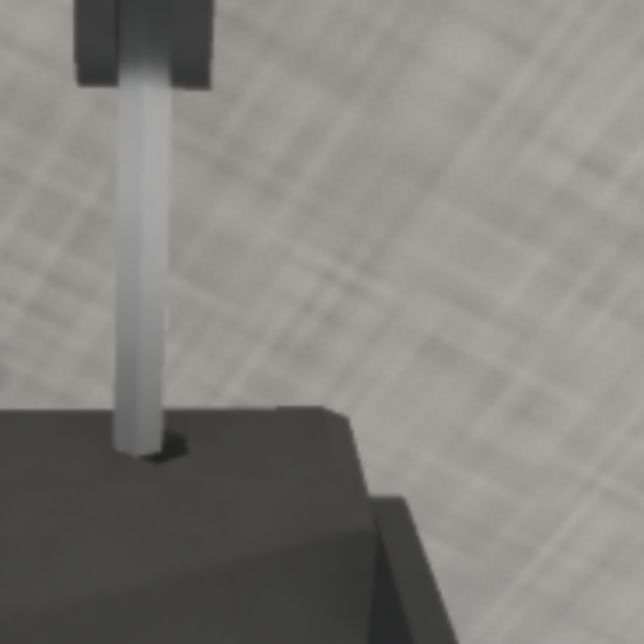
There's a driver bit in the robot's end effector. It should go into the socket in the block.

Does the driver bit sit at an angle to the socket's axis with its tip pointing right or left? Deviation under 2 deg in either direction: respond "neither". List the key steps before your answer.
Tip at (138,444)
20 mm back along its center line: (144,146)
If it were straight, that would be at (144,146)
The difference has a component of 0.0 px left
At about 17.69 px/mm, that's 0.0 / 17.69 = 0.0 mm
Its tail end leans asin(0.0 / 20) = 0° that way
Answer: neither

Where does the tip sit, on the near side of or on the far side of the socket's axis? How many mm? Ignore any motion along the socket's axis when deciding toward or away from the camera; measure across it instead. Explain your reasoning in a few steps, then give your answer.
Tip at (138,444), socket at (156,444)
Gap along the axis ≈ 0.1 mm
Pushed straight in, it lands at (138,446)
Its miss has a component of 3.1 px to the near side
Scale that way ≈ 8.73 px/mm
Offset = 3.1 / 8.73 = 0.4 mm
Answer: Near side, 0.4 mm

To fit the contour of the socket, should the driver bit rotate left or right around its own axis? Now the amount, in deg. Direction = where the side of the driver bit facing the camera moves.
Hard to tell from this view: probably between 17 deg left and 11 deg right. A closer look or another angle would help.

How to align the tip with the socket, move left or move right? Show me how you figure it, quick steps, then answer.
Tip at (138,444), socket at (156,444)
Gap along the axis ≈ 0.1 mm
Pushed straight in, it lands at (138,446)
Its miss has a component of 18.6 px left
Scale that way ≈ 16.19 px/mm
Offset = 18.6 / 16.19 = 1.1 mm
Answer: Right

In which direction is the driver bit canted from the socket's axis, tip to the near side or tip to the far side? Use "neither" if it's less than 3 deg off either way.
neither
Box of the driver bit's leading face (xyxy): [113, 430, 162, 458]
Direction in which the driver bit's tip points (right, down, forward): [0.00, 0.85, 0.53]
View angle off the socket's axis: 57 deg
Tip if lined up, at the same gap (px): (156,442)
